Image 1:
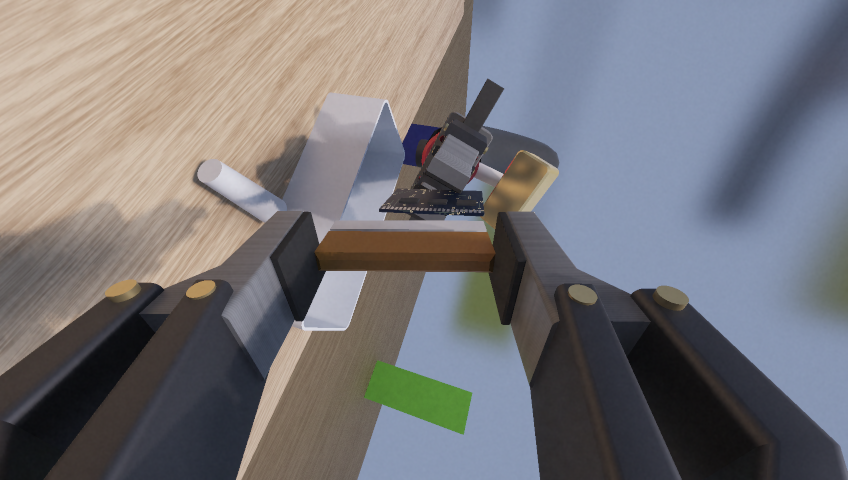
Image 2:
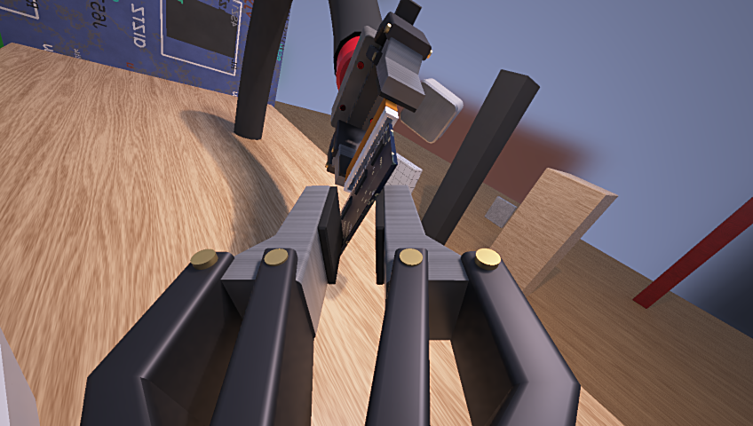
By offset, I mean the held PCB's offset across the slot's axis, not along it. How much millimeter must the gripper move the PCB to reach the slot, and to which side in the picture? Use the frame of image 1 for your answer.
8 mm to the left
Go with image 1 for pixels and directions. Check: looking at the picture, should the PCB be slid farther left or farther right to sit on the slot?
Farther left
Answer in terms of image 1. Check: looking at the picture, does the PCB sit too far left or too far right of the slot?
Too far right
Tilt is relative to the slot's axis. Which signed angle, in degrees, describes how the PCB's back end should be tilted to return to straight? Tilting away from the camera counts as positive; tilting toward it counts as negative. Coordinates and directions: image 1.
-3°
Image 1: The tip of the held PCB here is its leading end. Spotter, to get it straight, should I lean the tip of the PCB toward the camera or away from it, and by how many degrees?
Away from the camera, 3°
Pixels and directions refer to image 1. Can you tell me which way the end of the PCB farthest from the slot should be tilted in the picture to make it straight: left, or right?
Left
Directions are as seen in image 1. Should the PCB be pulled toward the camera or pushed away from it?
pulled
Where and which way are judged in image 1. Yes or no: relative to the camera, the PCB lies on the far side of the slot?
Yes
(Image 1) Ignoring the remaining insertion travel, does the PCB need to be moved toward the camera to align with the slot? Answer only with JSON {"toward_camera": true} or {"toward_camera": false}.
{"toward_camera": true}
